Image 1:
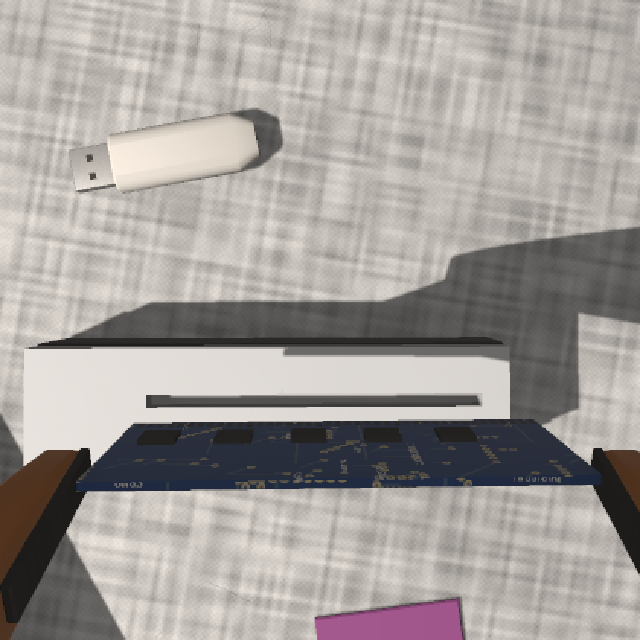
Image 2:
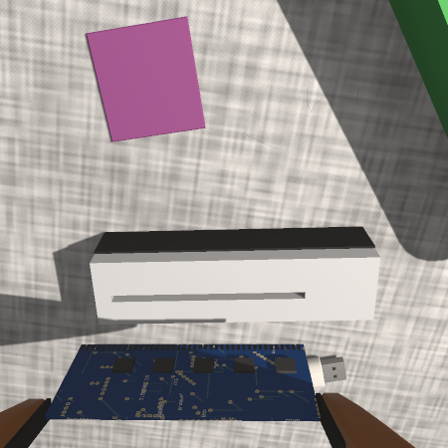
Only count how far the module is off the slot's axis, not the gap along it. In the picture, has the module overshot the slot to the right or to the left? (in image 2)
It has overshot to the left.
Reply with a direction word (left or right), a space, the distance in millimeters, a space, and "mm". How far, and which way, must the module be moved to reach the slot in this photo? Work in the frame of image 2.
right 5.0 mm
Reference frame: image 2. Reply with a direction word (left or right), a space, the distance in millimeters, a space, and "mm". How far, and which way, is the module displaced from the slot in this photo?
left 5.0 mm
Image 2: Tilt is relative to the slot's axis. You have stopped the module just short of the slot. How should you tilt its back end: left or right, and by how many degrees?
Right, 2°
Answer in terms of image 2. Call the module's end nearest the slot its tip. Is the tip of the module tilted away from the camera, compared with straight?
Yes
